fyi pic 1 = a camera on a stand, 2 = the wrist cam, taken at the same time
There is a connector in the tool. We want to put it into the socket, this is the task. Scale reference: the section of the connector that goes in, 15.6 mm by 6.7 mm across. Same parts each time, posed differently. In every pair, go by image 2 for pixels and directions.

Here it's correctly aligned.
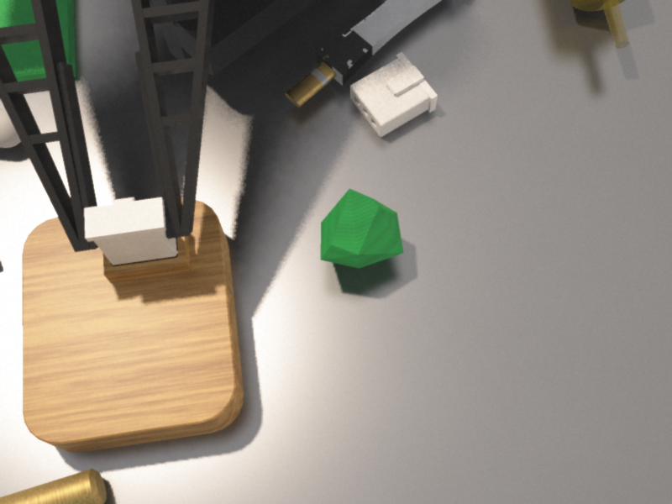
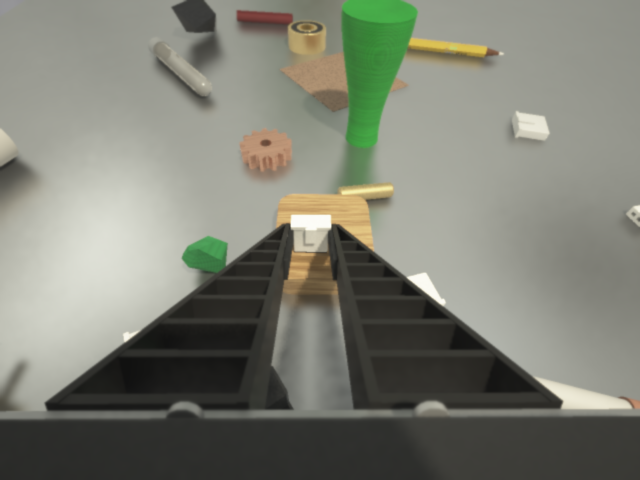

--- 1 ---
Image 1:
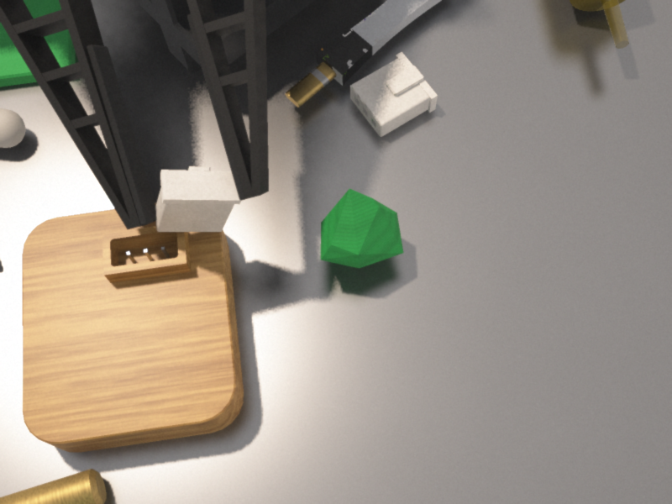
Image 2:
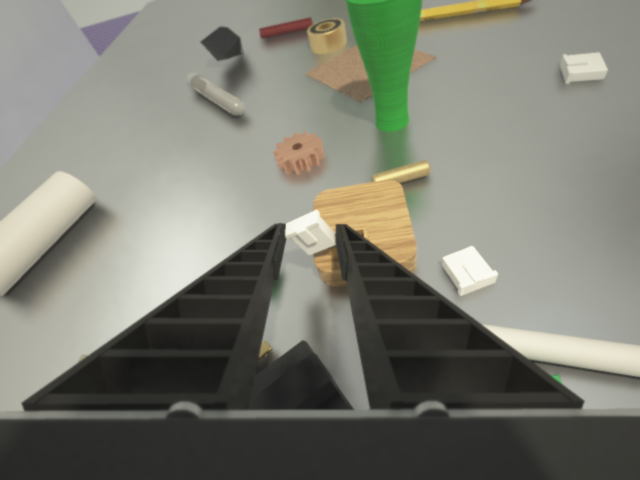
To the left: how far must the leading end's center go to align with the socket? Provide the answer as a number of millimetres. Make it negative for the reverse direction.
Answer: -12.3
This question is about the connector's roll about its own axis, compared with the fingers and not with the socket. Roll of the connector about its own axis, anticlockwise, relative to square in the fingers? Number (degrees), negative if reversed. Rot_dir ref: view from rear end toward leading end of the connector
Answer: 0
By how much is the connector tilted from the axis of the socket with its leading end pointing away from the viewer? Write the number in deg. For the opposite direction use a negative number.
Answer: -4
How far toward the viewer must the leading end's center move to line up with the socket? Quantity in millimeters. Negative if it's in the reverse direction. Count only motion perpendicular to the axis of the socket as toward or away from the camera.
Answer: -2.3
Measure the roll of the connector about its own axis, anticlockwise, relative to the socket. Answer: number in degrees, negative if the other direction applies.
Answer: 0

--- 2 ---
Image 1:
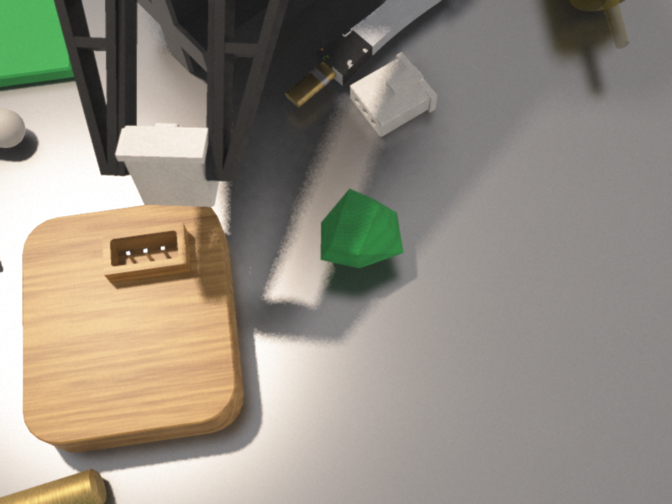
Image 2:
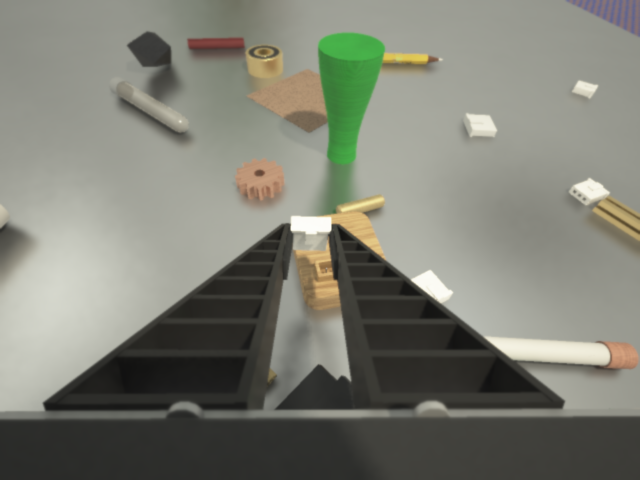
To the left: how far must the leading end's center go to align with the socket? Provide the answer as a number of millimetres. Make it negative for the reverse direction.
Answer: -12.9
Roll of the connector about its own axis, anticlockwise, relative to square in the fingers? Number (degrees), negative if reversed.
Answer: 0
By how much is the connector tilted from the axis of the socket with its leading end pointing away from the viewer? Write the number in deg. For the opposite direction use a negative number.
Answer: 8
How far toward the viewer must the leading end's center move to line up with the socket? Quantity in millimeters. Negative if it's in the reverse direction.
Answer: -4.8
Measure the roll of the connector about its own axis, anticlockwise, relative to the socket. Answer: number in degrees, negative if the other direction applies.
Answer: -12

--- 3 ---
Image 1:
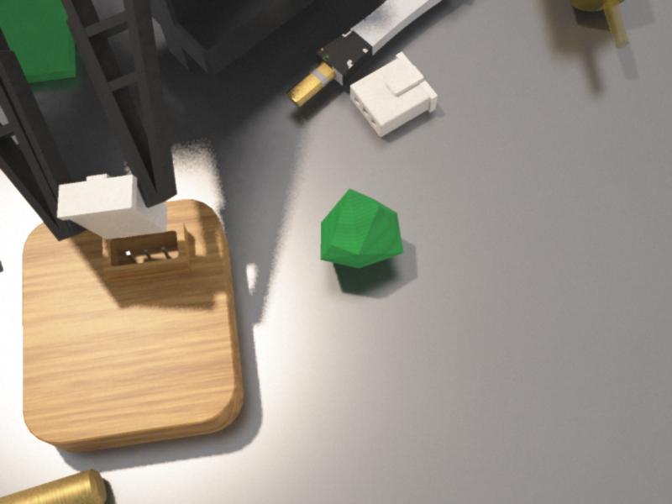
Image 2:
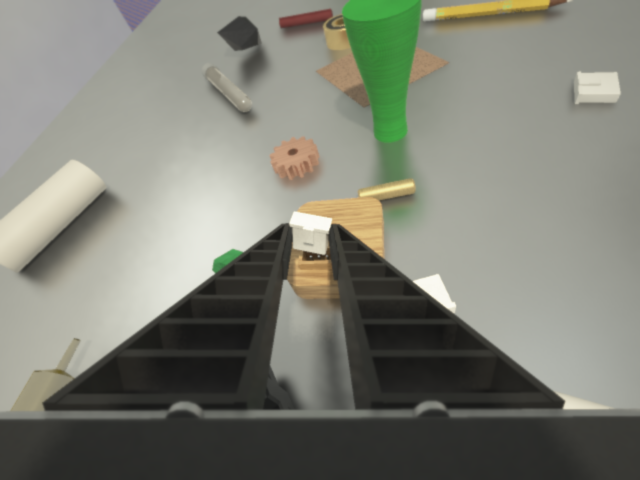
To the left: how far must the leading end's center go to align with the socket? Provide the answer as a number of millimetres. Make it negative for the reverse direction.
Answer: -1.8
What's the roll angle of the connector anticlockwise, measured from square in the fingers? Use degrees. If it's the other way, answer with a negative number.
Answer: -13
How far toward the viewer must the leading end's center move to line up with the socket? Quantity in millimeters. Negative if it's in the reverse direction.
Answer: -1.6
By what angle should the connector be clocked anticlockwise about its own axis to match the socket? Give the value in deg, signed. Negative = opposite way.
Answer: 7

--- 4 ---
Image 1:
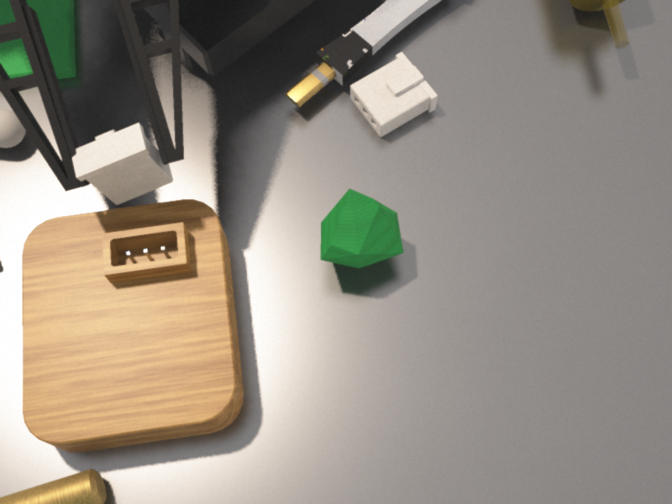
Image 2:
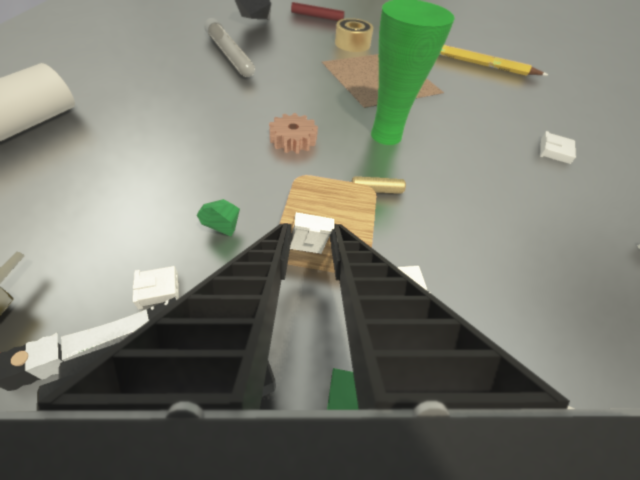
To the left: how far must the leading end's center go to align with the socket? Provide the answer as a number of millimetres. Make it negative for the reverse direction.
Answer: -3.0
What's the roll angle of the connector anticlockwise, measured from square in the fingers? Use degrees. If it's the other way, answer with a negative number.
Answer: 0
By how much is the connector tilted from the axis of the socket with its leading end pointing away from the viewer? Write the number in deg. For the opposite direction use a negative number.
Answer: 1
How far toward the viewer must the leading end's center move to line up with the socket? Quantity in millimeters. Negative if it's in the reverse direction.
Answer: -16.4
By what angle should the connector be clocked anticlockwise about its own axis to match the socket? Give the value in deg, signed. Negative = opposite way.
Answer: -10
